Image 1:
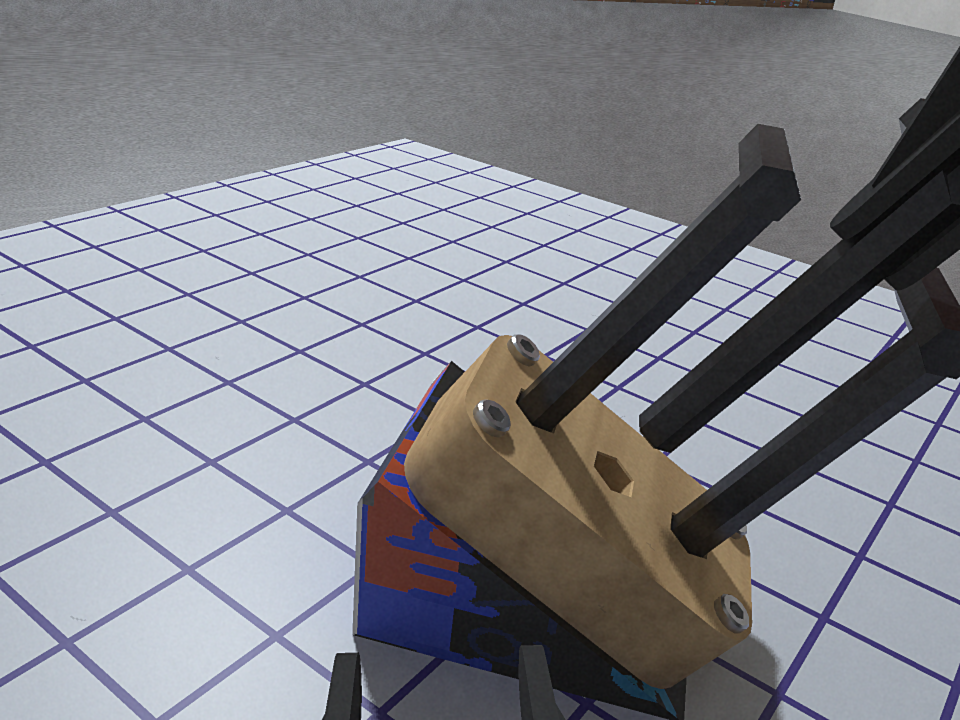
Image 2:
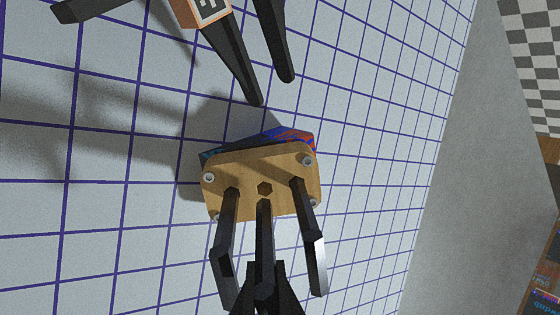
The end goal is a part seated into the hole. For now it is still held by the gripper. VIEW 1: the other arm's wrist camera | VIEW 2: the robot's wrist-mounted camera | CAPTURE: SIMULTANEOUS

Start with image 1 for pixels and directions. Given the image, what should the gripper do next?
Turn the part 7° clockwise, as seen from its back end. Shift the part 0.6 mm toward the bottom of the picture and 4.5 mm nearer to the camera. Then guide it straight in.
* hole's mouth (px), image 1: [614, 473]
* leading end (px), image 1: [652, 435]
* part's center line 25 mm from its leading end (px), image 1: [762, 343]
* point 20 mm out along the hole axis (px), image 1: [696, 403]
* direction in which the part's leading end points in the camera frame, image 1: [-0.60, 0.63, 0.49]
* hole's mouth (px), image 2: [264, 189]
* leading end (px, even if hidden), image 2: [264, 204]
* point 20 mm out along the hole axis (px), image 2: [265, 208]
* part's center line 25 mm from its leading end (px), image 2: [264, 232]
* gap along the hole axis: 8.2 mm
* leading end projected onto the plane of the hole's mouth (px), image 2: [263, 196]
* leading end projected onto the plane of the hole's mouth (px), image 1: [621, 463]
